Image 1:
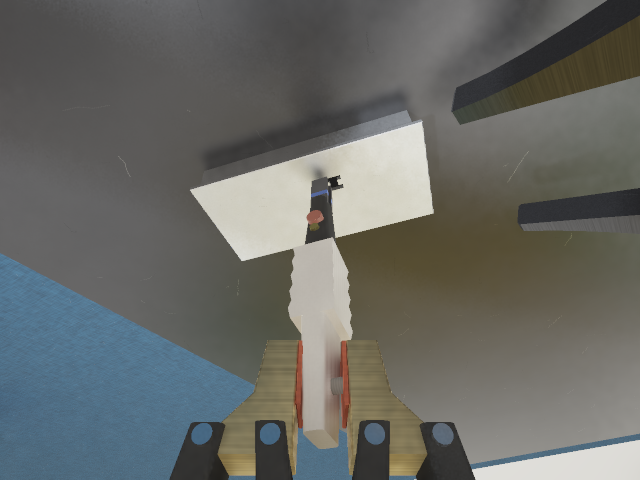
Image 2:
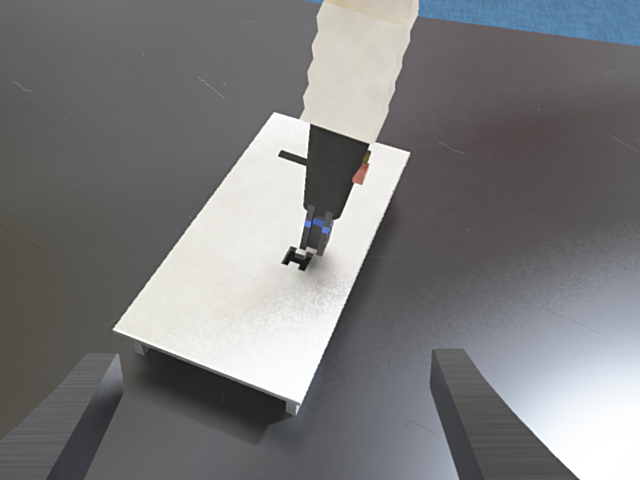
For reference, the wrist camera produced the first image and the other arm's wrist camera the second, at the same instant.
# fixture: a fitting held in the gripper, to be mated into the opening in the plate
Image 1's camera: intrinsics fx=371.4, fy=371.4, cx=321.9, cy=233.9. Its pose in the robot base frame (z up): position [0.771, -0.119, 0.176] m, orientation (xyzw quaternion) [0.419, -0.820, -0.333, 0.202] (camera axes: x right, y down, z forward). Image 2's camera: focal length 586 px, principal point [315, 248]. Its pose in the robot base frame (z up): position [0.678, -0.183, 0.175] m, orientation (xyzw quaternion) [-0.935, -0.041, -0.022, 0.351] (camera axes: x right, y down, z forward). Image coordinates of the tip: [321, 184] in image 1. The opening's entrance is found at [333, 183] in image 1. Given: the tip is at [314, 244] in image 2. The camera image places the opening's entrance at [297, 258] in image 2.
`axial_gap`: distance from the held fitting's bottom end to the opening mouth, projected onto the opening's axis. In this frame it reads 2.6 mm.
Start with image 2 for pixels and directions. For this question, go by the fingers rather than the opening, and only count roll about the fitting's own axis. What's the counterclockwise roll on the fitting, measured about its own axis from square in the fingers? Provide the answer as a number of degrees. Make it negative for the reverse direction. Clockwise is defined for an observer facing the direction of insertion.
20
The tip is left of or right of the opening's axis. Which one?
Right
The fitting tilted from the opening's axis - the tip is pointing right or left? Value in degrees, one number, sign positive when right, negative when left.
-5
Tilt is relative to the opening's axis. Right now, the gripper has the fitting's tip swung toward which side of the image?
Left
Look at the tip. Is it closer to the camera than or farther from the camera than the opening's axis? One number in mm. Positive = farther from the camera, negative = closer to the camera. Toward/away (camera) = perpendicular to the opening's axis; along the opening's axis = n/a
3.8
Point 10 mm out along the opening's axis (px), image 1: [335, 197]
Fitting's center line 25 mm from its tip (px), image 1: [321, 219]
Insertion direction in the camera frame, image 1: [-0.05, -0.72, 0.70]
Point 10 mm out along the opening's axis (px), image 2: [299, 236]
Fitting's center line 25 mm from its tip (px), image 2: [328, 185]
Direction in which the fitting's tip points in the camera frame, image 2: [-0.16, 0.65, 0.75]
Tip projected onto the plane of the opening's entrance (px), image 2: [313, 250]
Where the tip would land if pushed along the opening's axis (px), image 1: [321, 181]
